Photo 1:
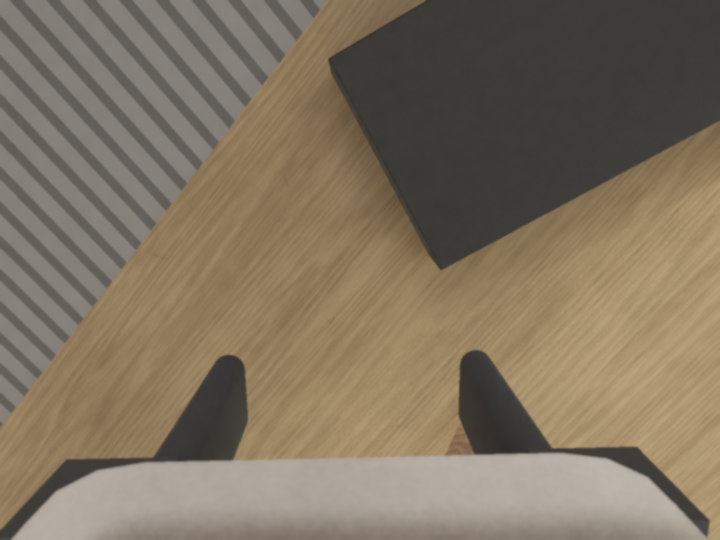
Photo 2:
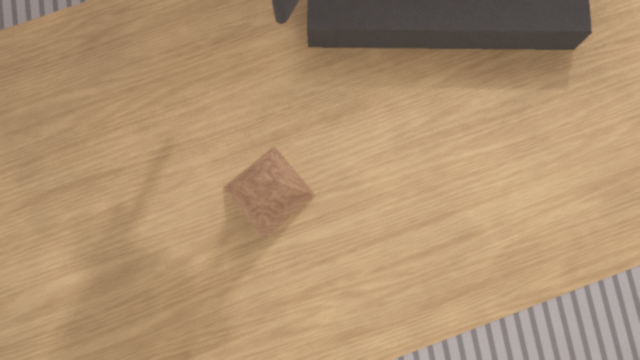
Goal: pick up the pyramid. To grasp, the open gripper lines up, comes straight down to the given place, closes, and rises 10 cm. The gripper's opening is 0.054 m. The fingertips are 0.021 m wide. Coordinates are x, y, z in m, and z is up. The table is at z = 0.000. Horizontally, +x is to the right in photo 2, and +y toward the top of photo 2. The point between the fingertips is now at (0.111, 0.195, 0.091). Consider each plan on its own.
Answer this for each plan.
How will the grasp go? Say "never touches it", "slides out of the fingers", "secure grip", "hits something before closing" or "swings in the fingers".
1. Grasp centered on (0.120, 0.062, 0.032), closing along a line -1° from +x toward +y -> slides out of the fingers
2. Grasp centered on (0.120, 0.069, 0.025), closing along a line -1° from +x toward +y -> slides out of the fingers
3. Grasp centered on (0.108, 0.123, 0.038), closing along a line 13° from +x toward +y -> never touches it
